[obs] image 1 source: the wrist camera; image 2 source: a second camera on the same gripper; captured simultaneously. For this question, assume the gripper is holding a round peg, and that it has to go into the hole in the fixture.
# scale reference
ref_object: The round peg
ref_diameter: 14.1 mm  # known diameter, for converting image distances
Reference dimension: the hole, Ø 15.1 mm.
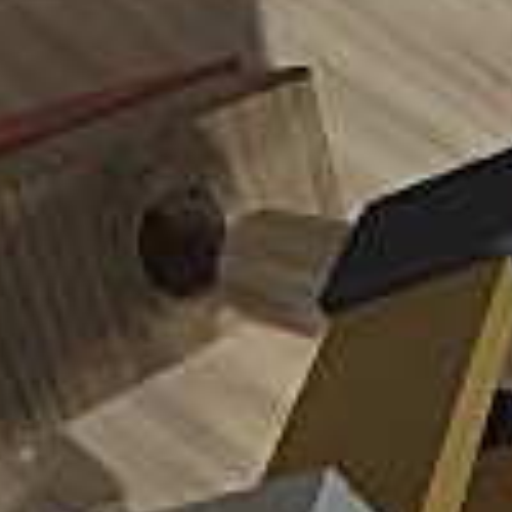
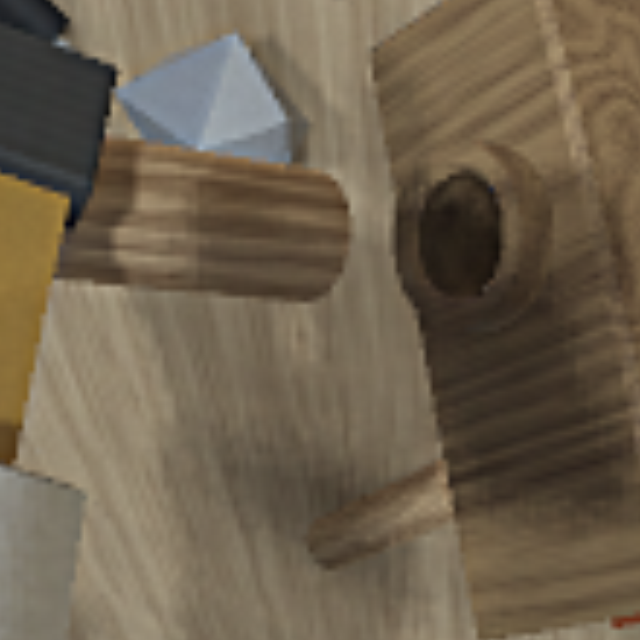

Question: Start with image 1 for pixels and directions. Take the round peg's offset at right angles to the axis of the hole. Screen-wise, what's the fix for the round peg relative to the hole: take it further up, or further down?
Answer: Take it further up on the screen.
